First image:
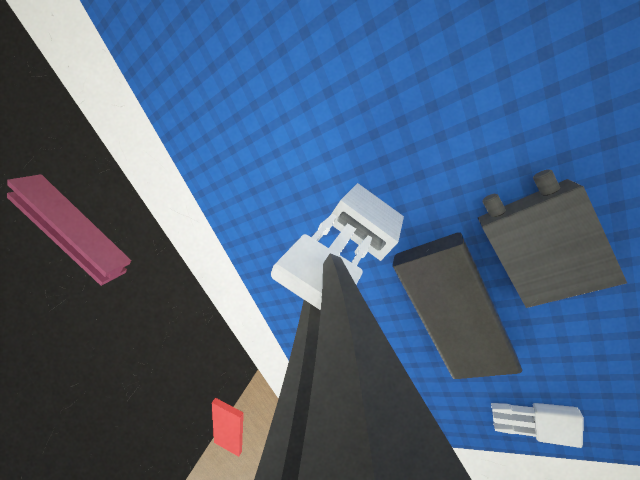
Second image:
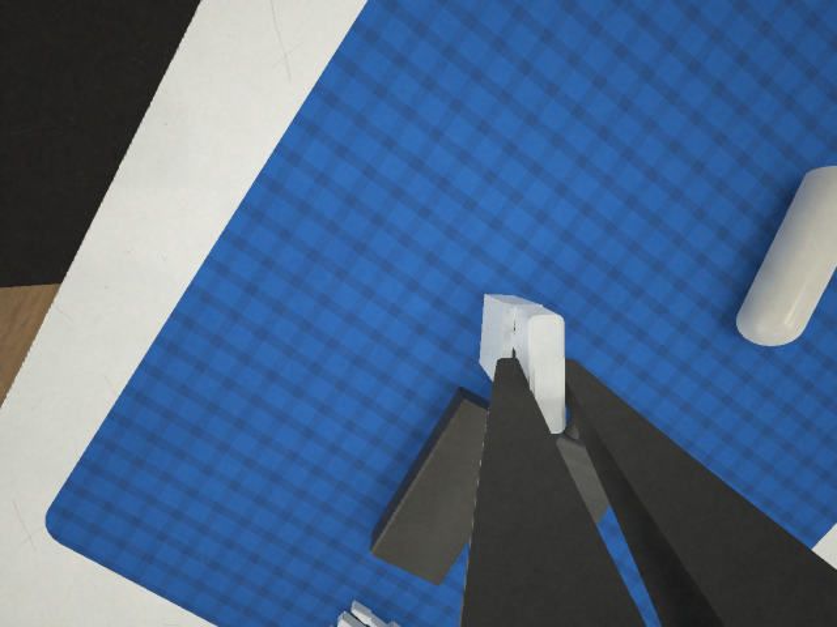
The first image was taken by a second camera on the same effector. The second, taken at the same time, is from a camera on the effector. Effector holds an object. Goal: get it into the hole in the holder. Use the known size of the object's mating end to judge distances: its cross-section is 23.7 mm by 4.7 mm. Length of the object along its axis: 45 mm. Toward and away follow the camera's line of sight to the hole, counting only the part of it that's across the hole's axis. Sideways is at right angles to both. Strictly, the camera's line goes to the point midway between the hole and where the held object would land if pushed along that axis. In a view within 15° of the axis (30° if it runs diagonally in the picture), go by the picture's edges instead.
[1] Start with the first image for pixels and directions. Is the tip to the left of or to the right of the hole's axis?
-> Left
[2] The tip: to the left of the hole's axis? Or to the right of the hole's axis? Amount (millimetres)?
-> Left, 4.8 mm
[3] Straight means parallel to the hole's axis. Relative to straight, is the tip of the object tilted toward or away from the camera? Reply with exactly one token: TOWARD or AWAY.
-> TOWARD
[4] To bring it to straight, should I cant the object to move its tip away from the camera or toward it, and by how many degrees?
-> Tip away from the camera, 9°
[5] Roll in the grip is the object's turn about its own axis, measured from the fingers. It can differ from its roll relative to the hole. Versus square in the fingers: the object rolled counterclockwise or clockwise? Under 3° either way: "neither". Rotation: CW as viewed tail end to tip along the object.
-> Counterclockwise
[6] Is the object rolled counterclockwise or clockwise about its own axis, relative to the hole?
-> Counterclockwise
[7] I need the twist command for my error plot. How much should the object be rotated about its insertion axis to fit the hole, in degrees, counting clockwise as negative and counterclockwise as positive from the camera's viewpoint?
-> -6°
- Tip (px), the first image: x=350, y=229
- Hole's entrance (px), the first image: x=361, y=231
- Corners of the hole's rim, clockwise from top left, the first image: x=342, y=210, x=387, y=242, x=379, y=251, x=335, y=220
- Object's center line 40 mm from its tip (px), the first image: x=311, y=283
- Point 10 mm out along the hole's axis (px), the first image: x=356, y=240
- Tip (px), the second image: x=517, y=336
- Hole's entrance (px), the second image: x=520, y=348
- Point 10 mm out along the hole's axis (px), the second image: x=530, y=356
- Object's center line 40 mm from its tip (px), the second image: x=542, y=370
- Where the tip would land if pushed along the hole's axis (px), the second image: x=516, y=336
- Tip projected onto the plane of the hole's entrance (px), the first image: x=350, y=228
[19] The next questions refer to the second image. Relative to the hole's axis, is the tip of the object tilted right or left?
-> Right
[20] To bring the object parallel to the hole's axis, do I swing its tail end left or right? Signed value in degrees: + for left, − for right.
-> -9
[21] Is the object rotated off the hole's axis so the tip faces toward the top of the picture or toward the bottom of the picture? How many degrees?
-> Down, 1°
